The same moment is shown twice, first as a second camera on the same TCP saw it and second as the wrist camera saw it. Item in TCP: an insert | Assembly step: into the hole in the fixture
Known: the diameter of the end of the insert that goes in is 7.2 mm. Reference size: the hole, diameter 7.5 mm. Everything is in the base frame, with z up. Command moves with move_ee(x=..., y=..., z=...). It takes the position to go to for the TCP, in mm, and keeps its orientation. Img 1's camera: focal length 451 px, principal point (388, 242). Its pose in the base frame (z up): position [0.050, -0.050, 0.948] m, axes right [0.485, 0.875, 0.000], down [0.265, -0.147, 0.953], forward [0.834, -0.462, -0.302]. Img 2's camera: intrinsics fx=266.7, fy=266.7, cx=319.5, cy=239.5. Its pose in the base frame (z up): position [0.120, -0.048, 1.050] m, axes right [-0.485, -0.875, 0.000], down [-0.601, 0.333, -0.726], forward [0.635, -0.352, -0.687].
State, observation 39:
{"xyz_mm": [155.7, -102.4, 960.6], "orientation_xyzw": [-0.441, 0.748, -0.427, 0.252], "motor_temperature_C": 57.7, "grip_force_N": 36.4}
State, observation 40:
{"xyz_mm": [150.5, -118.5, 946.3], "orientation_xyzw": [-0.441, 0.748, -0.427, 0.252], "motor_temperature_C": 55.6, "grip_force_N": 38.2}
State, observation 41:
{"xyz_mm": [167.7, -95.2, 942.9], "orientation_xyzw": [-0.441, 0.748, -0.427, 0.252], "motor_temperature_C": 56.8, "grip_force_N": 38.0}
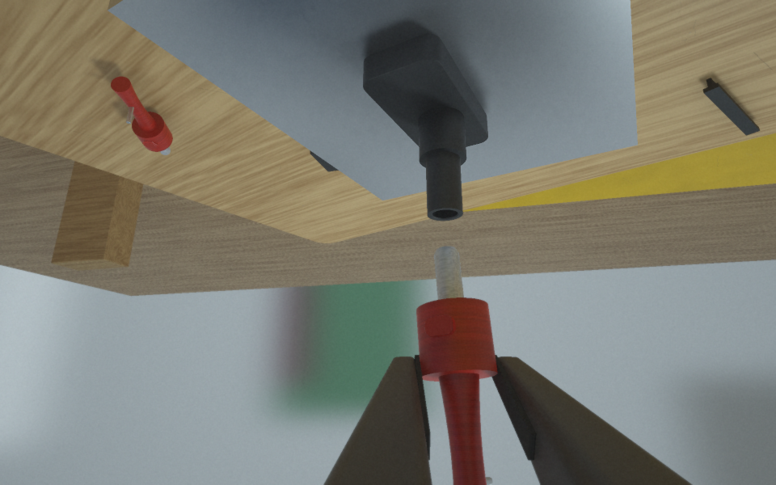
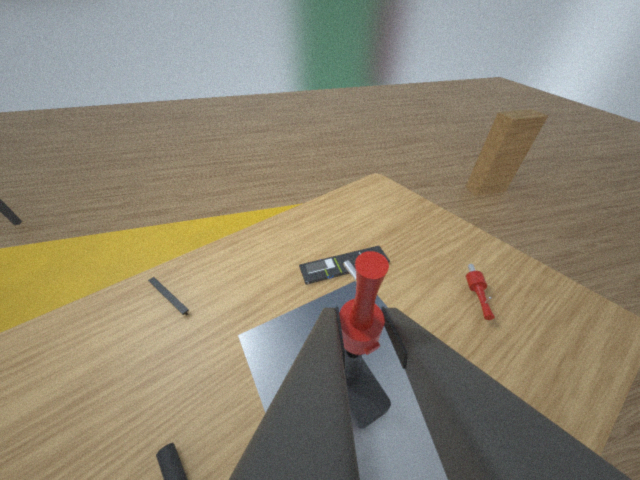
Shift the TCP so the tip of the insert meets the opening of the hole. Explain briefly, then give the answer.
Now at [167.7, -95.2, 942.9]
Move by [2.0, -0.6, -11.7]
x: 167.7 + 2.0 = 169.7
y: -95.2 - 0.6 = -95.8
z: 942.9 - 11.7 = 931.2
Answer: move_ee(x=169.7, y=-95.8, z=931.2)
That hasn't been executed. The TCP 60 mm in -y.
move_ee(x=167.7, y=-155.2, z=942.9)
